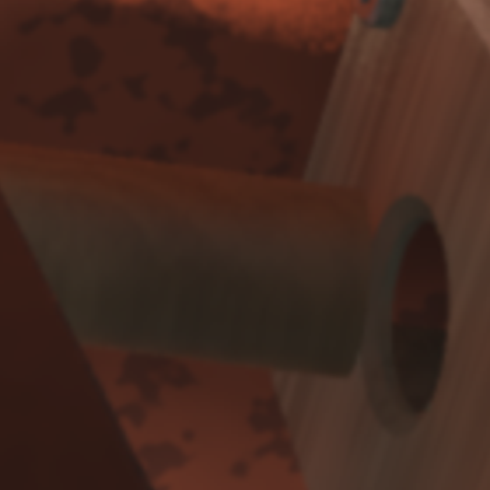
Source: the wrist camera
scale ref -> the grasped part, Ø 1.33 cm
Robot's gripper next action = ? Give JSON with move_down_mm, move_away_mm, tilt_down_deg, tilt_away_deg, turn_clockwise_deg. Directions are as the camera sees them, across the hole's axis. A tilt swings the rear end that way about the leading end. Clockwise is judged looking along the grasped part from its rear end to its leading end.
{"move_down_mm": 1.7, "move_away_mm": -2.1, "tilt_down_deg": 0, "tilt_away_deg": -10, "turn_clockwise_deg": 0}

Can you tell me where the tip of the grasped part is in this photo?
(351, 282)

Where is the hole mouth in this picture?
(401, 312)

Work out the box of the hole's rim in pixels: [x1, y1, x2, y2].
[366, 215, 440, 413]

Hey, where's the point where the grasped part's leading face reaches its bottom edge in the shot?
(344, 378)

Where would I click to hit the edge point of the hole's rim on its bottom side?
(395, 412)

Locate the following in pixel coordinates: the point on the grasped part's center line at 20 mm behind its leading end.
(79, 247)

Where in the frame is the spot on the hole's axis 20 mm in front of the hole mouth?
(134, 280)

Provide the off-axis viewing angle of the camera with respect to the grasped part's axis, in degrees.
79°

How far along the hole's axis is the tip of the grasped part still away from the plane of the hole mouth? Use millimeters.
3 mm

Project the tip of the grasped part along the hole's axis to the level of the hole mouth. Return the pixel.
(392, 287)
